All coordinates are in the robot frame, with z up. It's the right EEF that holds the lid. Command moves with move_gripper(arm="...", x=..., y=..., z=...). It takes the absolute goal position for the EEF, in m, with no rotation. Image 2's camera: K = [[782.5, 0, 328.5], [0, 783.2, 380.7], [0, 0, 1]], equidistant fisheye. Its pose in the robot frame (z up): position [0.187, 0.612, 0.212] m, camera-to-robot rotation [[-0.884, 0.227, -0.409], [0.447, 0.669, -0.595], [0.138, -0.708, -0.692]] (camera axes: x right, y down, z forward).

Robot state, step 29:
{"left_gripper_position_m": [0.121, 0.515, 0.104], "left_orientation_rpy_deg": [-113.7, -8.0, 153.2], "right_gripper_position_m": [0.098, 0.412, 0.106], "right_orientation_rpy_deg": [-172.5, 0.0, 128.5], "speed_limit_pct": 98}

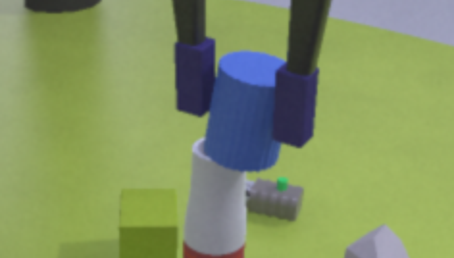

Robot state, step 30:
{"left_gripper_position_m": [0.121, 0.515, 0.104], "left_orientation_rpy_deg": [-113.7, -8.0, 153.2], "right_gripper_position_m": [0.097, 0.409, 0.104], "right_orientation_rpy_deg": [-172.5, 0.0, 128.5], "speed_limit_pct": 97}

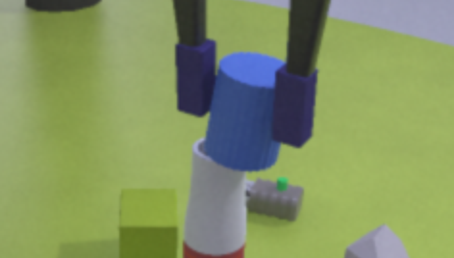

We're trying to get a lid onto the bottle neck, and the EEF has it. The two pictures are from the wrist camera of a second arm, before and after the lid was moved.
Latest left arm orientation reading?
[-113.7, -8.0, 153.2]

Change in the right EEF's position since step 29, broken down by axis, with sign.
[-0.001, -0.003, -0.002]
